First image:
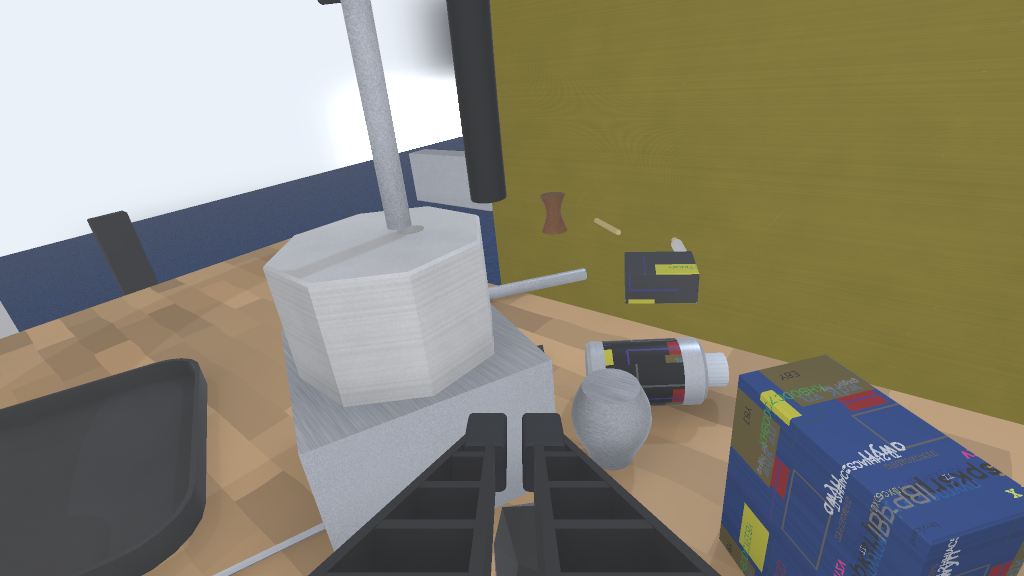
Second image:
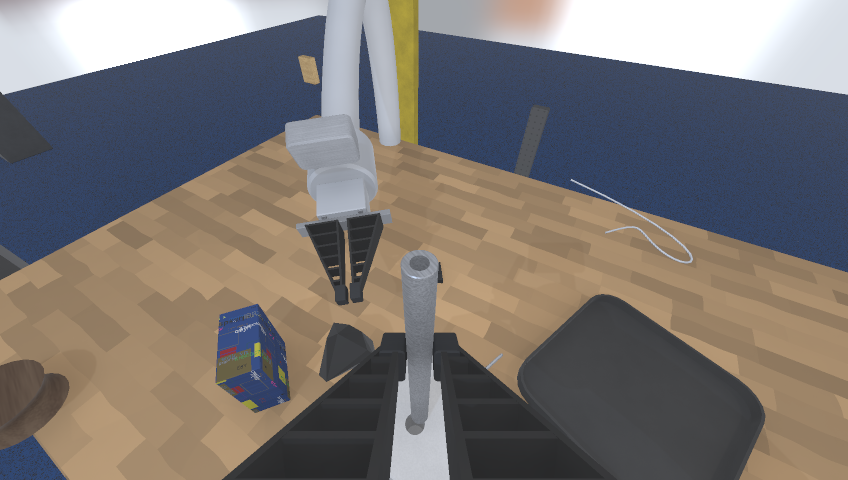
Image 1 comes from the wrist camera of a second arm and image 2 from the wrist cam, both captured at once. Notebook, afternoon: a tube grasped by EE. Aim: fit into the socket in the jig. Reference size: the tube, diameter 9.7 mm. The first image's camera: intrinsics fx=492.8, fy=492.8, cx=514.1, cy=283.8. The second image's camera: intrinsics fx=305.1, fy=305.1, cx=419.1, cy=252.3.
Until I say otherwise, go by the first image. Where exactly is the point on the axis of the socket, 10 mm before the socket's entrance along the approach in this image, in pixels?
(405, 206)
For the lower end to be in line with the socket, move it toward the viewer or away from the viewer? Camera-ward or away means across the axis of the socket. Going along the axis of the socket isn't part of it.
Away
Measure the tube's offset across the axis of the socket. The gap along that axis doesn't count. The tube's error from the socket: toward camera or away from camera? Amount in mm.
Toward camera, 2.6 mm.
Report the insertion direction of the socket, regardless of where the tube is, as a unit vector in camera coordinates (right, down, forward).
[0.09, 0.90, 0.42]
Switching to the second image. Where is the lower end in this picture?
(419, 414)
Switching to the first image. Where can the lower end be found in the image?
(399, 225)
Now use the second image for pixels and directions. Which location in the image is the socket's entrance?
(414, 423)
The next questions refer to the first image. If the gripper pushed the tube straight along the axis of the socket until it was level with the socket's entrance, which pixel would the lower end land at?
(401, 233)
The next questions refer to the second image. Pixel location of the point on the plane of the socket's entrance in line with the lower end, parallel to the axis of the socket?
(419, 416)
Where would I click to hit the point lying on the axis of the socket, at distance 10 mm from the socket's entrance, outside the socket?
(414, 419)
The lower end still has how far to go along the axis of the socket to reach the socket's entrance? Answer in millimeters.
3.2 mm
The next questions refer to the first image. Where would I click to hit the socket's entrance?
(410, 229)
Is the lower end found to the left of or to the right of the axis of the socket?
Left
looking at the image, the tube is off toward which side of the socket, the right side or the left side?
the left side
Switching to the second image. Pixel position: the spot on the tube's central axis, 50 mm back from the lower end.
(419, 383)
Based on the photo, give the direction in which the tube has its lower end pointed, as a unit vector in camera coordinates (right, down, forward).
[0.00, 0.68, 0.74]
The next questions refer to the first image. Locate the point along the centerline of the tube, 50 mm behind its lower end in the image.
(373, 93)
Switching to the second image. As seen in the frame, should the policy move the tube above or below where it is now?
Below
